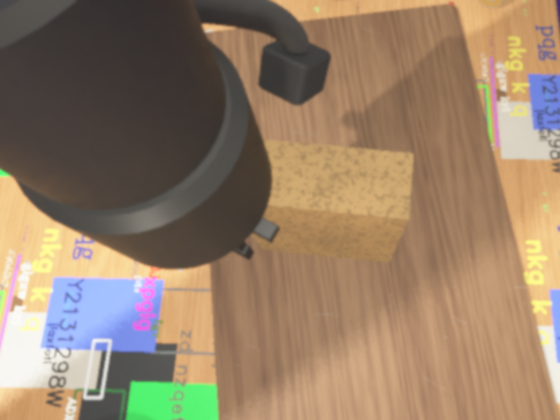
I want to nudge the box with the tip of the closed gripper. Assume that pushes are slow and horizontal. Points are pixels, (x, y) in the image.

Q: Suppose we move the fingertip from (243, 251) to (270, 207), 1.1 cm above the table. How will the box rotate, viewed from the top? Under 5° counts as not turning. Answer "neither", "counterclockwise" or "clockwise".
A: clockwise
